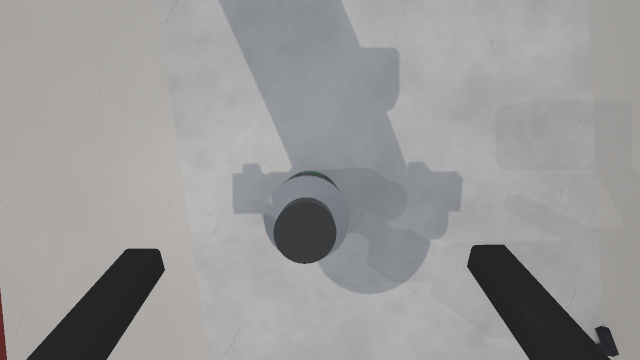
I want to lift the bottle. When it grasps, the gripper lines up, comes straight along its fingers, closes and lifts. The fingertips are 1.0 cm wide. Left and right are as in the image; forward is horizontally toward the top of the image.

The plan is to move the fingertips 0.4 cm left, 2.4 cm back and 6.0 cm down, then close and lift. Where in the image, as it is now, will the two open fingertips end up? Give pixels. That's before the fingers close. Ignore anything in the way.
(212, 265) and (404, 263)

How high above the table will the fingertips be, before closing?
7.4 cm

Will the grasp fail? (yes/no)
yes

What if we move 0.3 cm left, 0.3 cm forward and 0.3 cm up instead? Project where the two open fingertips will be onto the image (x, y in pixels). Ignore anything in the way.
(148, 252) and (464, 249)

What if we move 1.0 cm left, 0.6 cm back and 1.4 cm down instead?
(154, 263) and (424, 260)

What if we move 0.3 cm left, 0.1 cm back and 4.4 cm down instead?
(203, 230) and (418, 227)

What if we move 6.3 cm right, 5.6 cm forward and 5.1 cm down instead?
(339, 112) and (548, 111)

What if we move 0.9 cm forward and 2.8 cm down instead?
(194, 217) and (437, 214)

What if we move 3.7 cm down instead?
(203, 232) and (429, 230)
